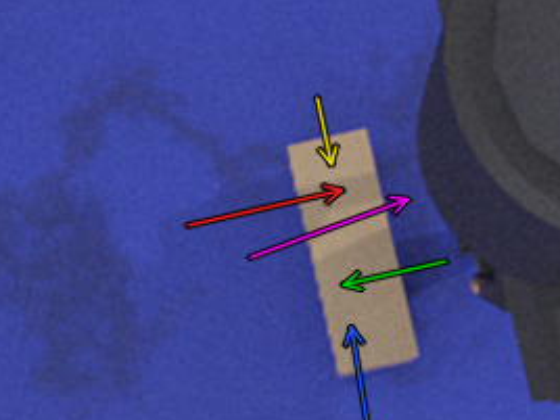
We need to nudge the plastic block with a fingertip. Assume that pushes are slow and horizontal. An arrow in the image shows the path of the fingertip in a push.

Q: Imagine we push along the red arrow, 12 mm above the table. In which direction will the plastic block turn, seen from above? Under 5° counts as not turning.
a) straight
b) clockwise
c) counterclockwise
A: b
